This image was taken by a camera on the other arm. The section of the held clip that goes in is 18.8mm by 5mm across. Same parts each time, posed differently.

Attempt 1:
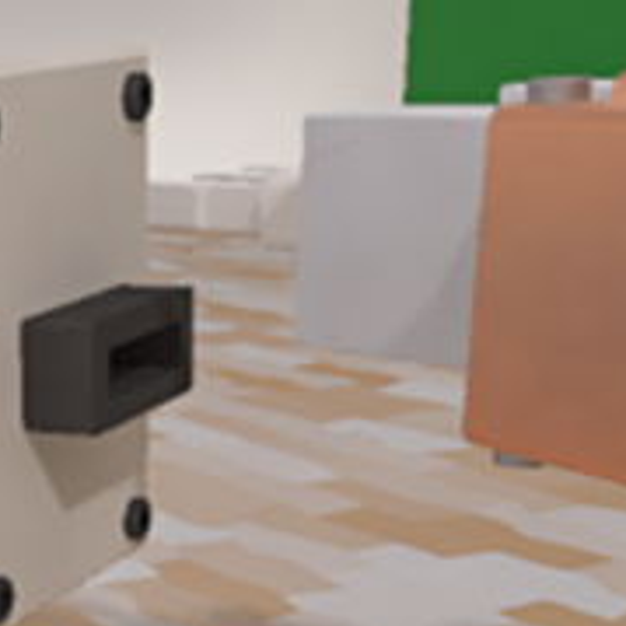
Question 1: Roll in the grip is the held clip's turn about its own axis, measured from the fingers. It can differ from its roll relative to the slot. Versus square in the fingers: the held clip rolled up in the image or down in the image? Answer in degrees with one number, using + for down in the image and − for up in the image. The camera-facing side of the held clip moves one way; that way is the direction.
0

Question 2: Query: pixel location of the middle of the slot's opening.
(145, 358)

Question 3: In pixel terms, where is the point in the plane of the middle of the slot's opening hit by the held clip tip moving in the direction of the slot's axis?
(168, 195)

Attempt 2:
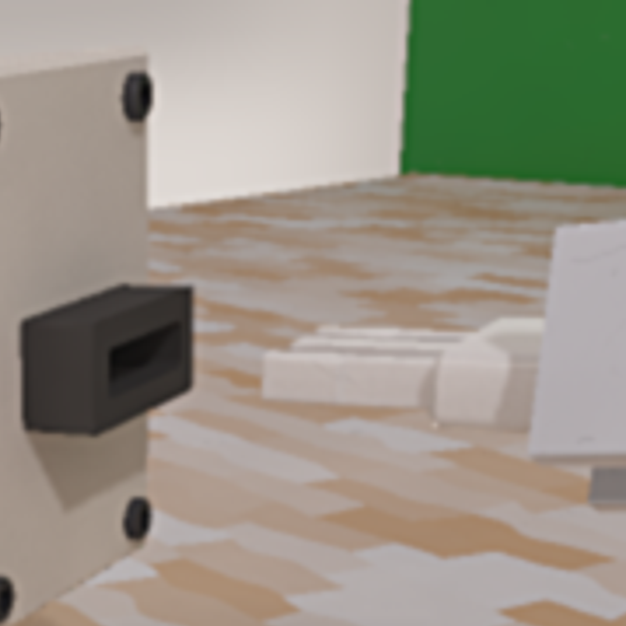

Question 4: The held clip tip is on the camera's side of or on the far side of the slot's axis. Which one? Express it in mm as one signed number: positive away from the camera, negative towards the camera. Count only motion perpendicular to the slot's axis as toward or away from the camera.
0.0

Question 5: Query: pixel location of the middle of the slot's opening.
(145, 358)

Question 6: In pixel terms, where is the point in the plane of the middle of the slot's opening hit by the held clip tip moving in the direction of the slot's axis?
(146, 356)

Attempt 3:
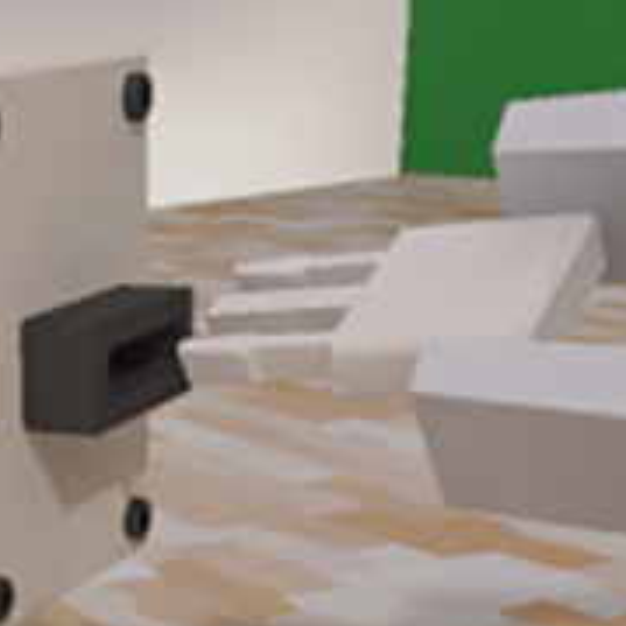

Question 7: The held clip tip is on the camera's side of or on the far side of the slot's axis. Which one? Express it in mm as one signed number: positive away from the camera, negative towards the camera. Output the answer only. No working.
3.2

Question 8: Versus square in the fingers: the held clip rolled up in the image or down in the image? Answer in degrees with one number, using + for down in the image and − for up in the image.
-18

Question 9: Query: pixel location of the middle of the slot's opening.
(145, 358)

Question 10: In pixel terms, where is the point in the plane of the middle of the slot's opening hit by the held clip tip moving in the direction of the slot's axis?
(160, 321)

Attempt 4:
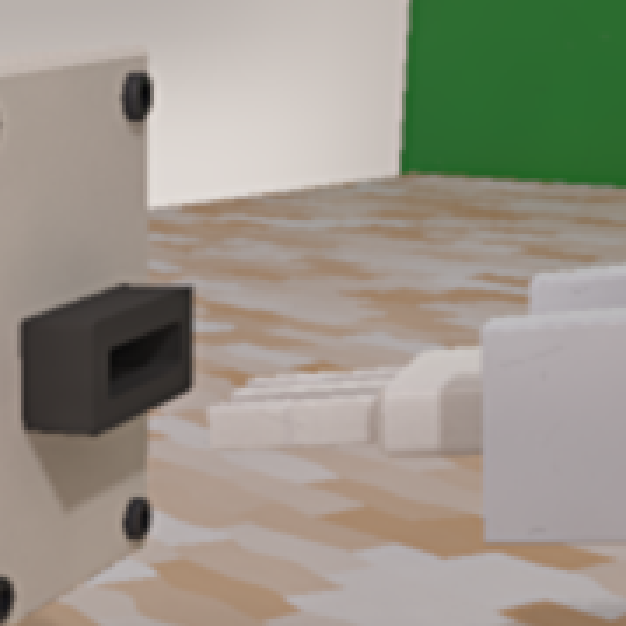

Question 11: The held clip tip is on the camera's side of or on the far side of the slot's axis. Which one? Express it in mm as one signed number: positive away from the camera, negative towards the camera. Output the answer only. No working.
1.2

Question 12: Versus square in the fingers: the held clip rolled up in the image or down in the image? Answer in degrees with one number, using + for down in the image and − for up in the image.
0

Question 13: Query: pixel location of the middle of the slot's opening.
(145, 358)

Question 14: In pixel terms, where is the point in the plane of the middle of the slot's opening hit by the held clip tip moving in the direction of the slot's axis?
(145, 409)
